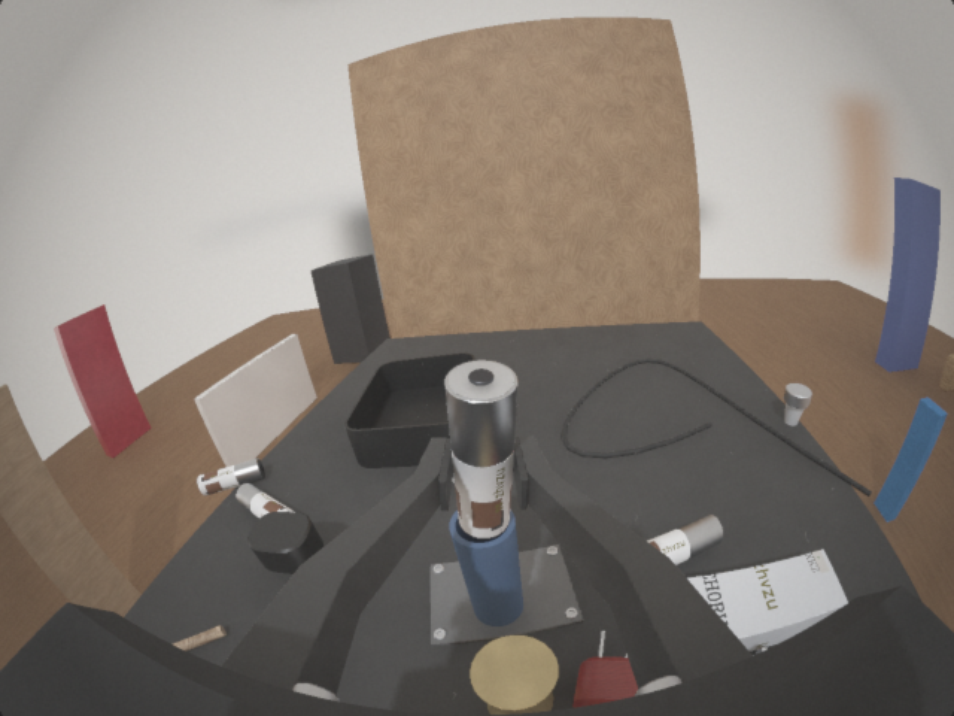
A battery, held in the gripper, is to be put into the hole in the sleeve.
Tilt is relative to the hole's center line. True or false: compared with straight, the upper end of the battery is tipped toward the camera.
True
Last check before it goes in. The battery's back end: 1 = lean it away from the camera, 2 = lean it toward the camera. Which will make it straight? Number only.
1
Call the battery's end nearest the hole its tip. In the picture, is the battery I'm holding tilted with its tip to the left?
Yes
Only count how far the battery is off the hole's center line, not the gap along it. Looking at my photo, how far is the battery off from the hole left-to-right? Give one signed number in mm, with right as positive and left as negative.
+1 mm
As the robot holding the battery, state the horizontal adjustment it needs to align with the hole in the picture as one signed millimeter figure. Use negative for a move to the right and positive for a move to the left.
+1 mm
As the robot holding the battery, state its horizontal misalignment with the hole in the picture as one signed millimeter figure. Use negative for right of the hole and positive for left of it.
-1 mm
